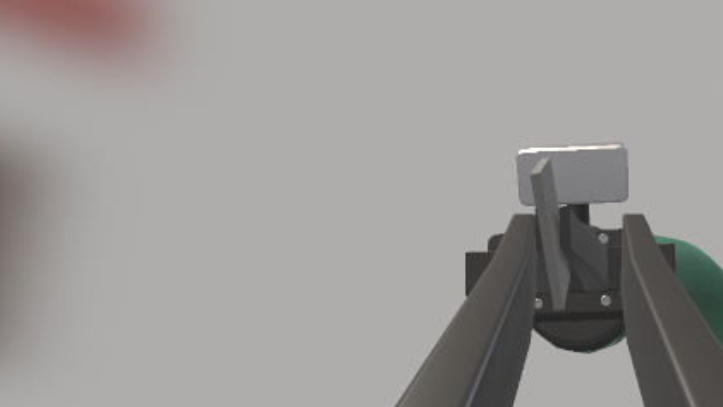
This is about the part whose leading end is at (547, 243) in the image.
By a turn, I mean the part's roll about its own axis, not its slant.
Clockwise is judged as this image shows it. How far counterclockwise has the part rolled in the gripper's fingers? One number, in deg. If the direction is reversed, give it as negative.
6.3
